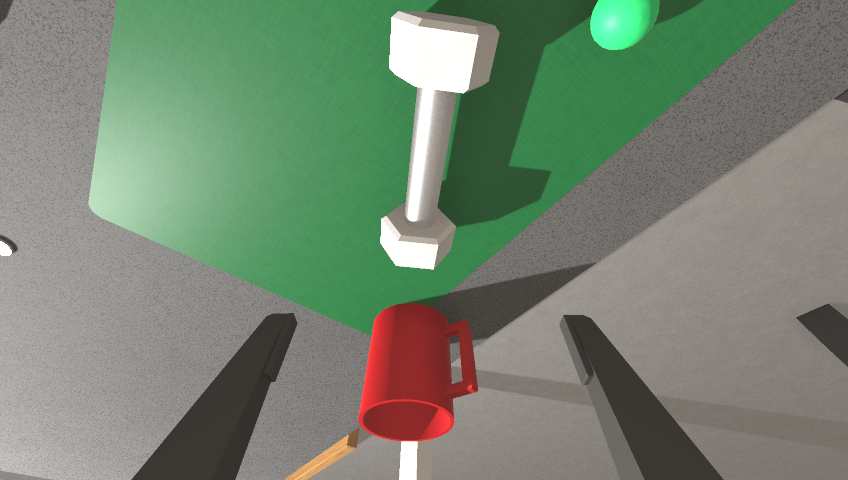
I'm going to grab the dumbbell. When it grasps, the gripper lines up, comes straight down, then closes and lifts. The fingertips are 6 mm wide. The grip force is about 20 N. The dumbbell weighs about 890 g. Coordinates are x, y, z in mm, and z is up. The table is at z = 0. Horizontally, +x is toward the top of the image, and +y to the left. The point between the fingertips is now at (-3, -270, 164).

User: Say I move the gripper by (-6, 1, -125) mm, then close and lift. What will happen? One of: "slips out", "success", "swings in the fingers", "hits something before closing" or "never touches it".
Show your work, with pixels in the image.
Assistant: Open fingertips: (357, 168) and (495, 168)
Their height above the table: 40 mm
Way in: clear.
Between the pads: nothing. They close 2 mm short of it.
Answer: never touches it

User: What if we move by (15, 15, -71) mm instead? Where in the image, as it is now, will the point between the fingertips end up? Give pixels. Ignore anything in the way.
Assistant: (396, 177)

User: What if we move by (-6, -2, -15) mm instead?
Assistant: (432, 298)
